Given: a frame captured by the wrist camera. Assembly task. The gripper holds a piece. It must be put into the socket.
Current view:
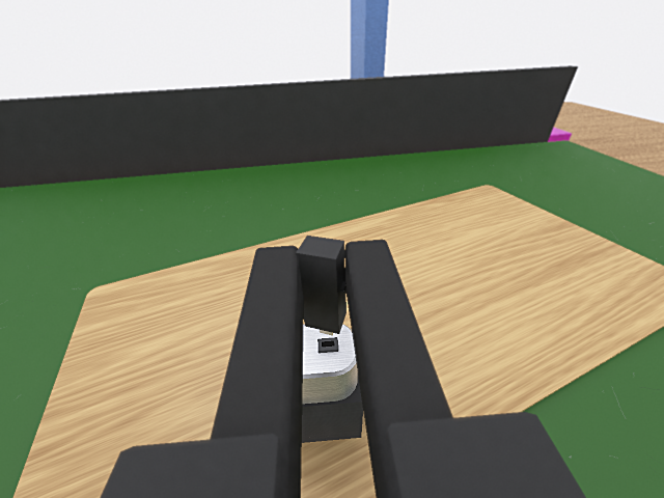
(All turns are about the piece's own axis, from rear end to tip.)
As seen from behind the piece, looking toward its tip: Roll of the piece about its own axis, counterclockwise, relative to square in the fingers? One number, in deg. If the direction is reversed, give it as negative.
-21

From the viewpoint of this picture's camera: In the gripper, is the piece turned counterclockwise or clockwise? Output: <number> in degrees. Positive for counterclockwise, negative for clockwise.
-21
